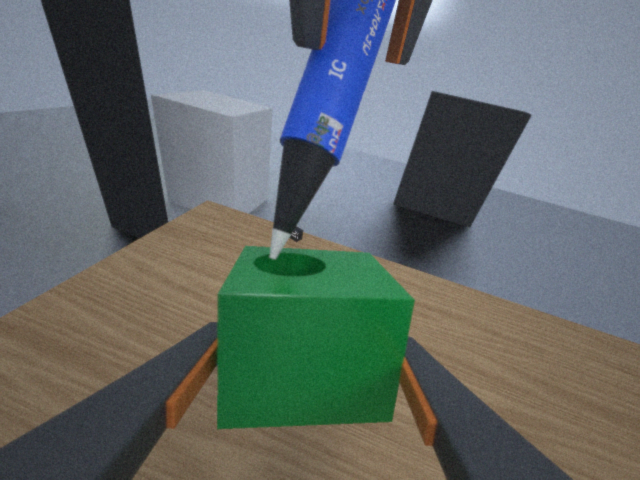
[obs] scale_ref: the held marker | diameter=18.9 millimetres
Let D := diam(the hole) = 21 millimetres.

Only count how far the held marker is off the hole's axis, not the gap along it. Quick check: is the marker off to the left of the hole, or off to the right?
It's off to the left.
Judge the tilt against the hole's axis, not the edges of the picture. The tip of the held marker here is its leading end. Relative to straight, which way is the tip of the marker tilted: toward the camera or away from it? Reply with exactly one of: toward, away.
toward
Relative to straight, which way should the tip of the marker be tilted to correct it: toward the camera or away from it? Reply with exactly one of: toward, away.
away
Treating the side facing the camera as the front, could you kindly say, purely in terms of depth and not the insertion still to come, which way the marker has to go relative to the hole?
Toward the front
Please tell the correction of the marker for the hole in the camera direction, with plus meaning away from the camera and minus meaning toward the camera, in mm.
-1.9 mm
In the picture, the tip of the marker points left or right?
left
